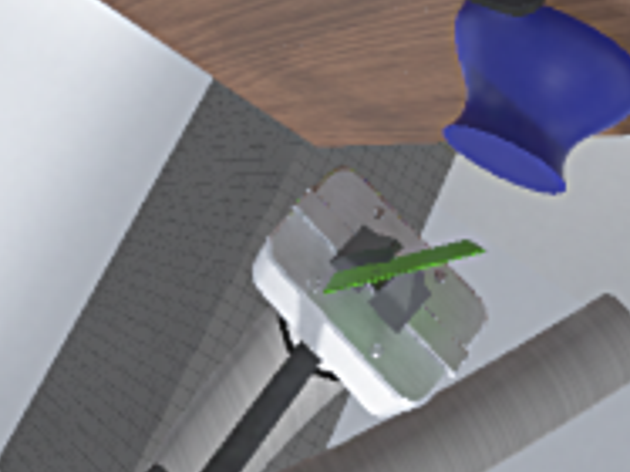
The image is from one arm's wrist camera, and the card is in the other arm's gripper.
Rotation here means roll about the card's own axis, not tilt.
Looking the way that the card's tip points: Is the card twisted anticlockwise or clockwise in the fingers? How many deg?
anticlockwise, 31 degrees
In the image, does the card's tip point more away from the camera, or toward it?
toward
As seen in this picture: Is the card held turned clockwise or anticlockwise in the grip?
clockwise
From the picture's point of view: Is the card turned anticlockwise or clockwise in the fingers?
clockwise
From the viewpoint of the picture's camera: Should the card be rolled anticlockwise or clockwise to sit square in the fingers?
anticlockwise
